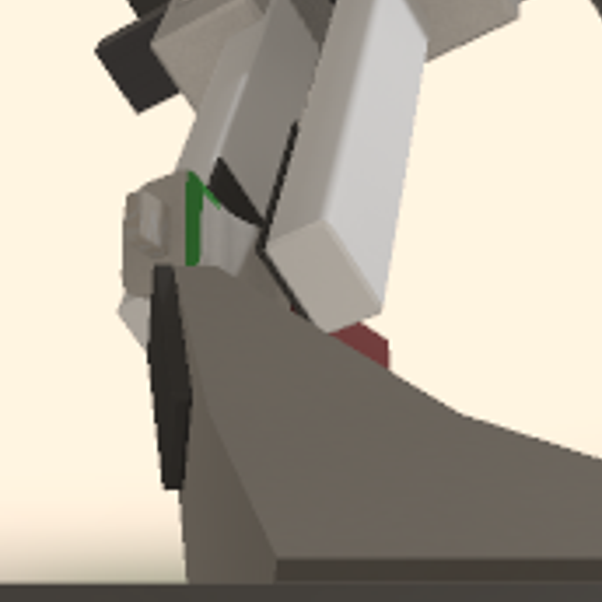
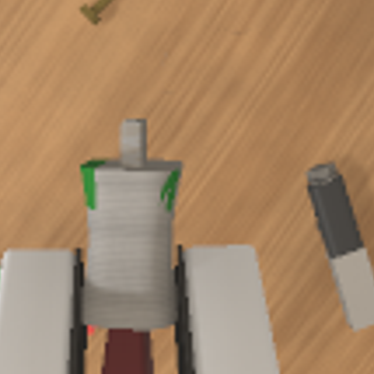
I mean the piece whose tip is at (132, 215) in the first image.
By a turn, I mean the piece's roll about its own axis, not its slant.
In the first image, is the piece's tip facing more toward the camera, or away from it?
Toward
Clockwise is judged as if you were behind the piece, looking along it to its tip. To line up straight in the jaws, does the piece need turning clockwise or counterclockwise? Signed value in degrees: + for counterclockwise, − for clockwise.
-7
